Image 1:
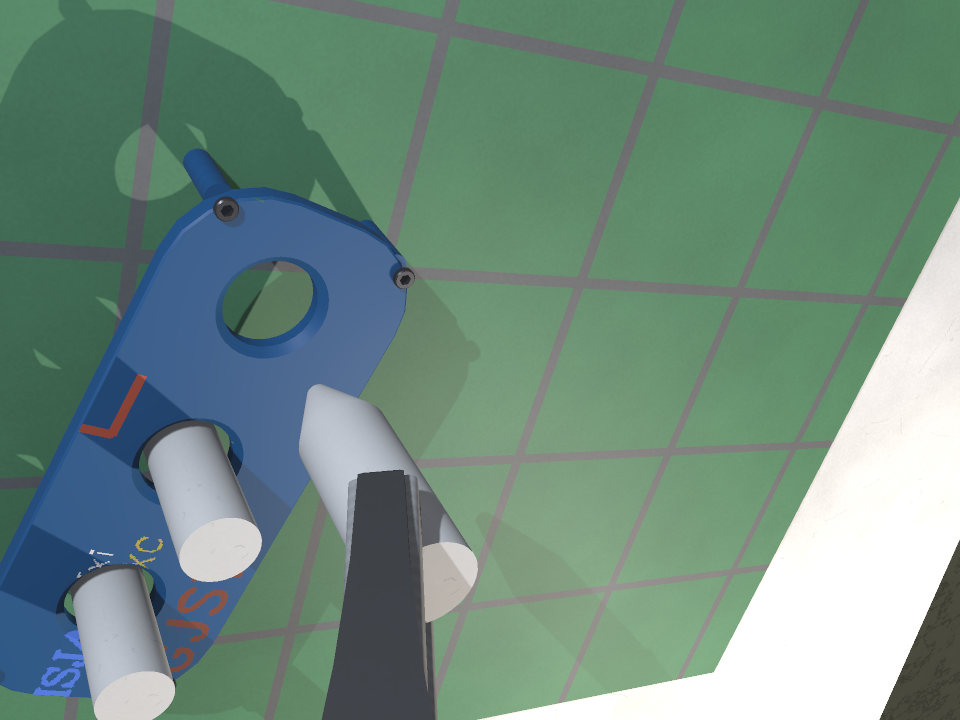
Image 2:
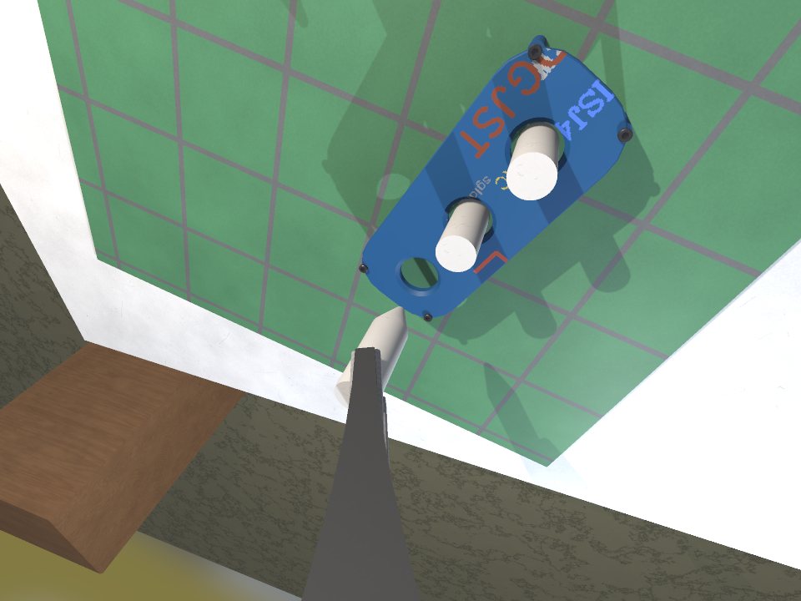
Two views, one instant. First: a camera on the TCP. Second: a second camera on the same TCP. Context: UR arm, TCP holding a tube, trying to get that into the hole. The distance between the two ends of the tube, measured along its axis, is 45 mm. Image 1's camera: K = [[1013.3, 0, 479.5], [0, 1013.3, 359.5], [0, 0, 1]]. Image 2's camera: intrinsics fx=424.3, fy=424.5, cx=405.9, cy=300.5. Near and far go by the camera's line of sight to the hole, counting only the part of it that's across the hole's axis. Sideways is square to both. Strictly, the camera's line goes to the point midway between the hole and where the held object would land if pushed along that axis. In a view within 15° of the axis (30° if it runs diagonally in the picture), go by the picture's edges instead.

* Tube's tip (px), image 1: x=317, y=393
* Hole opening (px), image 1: x=273, y=309
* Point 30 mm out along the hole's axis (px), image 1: x=328, y=401
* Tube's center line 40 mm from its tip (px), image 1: x=414, y=560
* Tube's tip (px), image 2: x=400, y=310
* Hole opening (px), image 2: x=417, y=276
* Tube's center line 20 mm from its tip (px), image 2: x=382, y=344
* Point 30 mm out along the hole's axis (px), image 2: x=395, y=319
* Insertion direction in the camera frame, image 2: [0.29, -0.58, 0.76]
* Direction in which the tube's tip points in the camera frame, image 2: [0.29, -0.58, 0.76]
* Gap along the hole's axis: 26 mm
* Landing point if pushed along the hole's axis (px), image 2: x=418, y=274
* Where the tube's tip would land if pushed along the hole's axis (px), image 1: x=272, y=315

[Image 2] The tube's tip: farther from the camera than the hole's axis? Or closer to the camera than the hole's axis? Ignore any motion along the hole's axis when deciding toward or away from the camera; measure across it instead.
Closer
